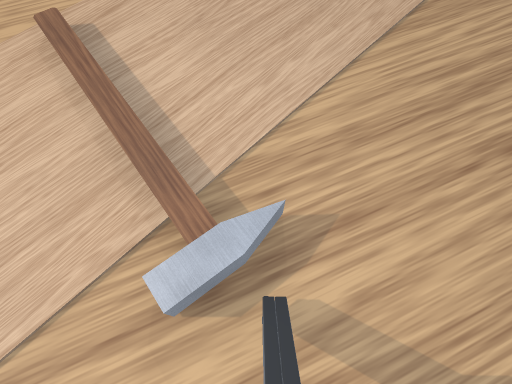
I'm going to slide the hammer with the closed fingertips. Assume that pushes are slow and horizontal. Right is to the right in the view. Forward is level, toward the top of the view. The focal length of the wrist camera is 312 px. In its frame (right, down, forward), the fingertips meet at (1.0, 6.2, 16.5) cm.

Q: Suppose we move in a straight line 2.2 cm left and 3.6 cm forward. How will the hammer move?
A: It slides, and turns counterclockwise by about 10° (seen from above).

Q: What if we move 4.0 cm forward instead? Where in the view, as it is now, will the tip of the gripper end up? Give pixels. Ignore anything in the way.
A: (272, 236)
